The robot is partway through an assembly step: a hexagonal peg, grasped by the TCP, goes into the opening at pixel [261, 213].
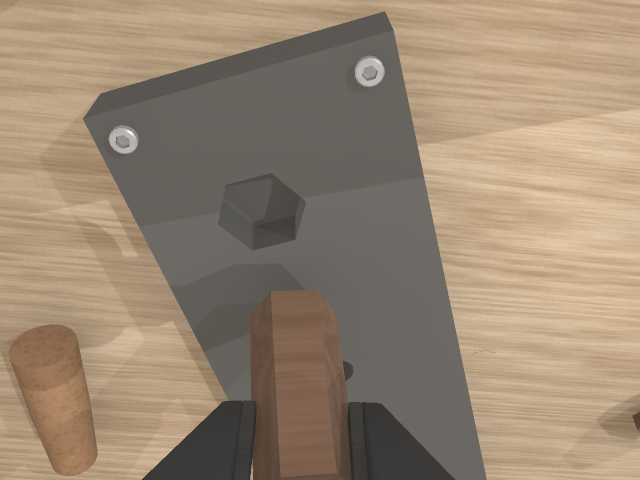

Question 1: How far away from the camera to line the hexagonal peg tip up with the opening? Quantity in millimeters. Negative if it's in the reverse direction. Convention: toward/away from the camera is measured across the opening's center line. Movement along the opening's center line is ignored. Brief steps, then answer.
Leading end at (292, 314), opening at (261, 213)
Gap along the axis ≈ 8.5 mm
Pushed straight in, it lands at (293, 288)
Its miss has a component of 73.4 px away from the camera
Scale that way ≈ 4.01 px/mm
Offset = 73.4 / 4.01 = 18.3 mm
=> -18.3

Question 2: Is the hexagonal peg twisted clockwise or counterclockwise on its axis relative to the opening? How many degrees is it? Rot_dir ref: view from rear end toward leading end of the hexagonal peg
17 deg clockwise

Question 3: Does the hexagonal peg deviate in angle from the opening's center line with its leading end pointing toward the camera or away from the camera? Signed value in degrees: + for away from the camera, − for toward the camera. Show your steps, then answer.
If it were straight, the hexagonal peg would be seen about 40° from end-on
It's seen about 53° from end-on
Its rear end leans 53 - 40 = 13° away from the camera, so its leading end points toward the camera
=> -13

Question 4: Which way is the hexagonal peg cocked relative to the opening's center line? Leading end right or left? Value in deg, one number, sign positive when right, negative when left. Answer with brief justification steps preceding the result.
Leading end at (292, 314)
30 mm back along its center line: (304, 455)
If it were straight, that would be at (292, 433)
The difference has a component of 13.9 px right
At about 5.99 px/mm, that's 13.9 / 5.99 = 2.3 mm
Its rear end leans asin(2.3 / 30) = 4° that way, so its leading end points left
=> -4
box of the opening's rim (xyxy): [218, 174, 304, 249]
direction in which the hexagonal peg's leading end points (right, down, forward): [-0.09, -0.73, 0.68]
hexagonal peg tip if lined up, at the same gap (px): (259, 237)
